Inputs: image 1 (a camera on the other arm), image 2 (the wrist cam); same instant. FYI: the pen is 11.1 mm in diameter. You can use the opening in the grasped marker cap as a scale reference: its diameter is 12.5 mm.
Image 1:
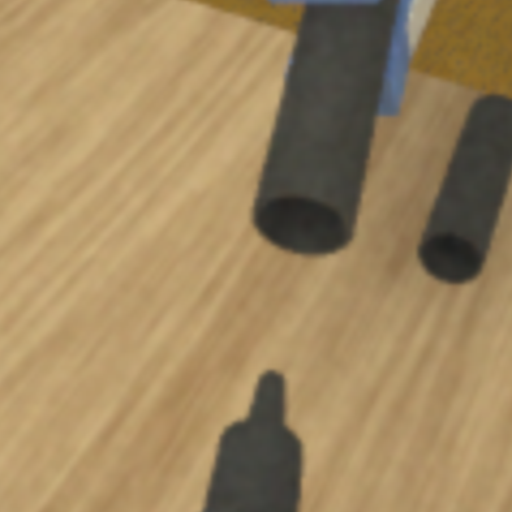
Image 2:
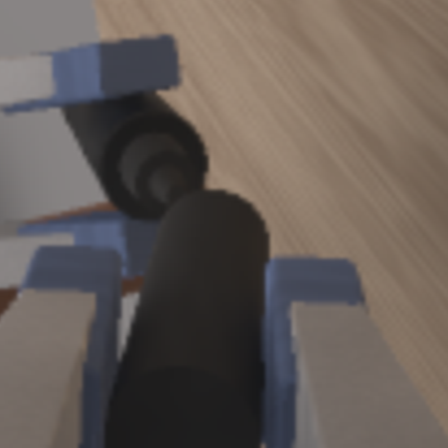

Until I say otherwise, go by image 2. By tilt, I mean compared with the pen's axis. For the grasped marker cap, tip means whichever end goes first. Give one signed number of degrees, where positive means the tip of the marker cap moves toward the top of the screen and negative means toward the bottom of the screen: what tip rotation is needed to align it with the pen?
-6

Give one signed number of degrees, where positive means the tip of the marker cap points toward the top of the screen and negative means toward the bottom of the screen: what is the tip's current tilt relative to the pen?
6

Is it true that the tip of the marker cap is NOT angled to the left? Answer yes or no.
yes

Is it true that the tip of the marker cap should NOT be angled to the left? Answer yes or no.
no

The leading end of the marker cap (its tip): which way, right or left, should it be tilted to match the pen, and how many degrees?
Left, 13°
